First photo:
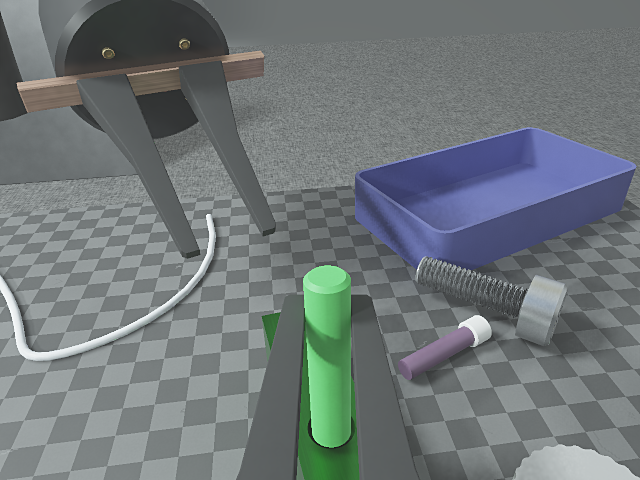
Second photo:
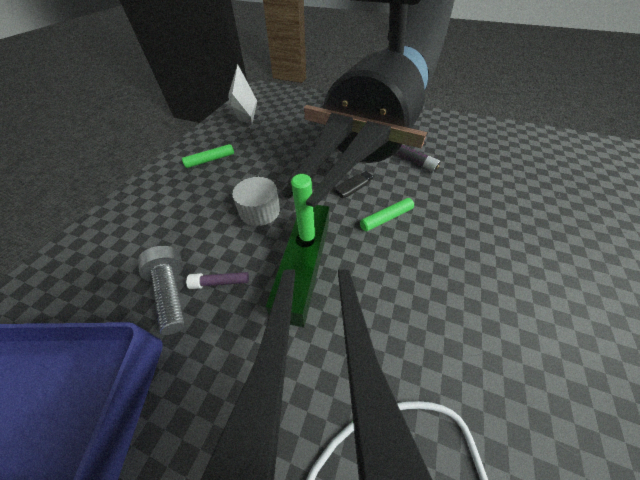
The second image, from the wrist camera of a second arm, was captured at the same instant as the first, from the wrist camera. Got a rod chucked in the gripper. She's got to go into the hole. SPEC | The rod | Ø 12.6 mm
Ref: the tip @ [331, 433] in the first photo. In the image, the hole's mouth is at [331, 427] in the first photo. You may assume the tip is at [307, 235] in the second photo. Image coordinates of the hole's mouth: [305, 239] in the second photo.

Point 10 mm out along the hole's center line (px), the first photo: [330, 407]
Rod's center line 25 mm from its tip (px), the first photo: [329, 376]
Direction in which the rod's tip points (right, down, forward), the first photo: [0.02, 0.87, 0.49]
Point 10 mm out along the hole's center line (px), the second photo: [304, 232]
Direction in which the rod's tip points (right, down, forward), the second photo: [0.03, 0.56, 0.83]
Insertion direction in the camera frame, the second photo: [0.00, 0.60, 0.80]
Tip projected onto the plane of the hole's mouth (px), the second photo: [307, 236]
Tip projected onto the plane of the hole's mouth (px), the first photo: [331, 436]
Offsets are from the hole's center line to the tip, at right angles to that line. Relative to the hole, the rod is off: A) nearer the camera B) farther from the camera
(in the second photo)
B
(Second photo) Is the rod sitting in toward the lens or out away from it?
out
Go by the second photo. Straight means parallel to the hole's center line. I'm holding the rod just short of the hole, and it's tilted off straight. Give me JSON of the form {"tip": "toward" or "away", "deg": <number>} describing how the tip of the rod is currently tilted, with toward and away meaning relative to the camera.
{"tip": "away", "deg": 3}
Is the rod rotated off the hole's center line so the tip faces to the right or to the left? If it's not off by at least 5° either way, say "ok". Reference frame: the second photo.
ok
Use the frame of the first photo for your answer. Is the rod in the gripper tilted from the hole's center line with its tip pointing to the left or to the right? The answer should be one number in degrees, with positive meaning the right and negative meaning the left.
0
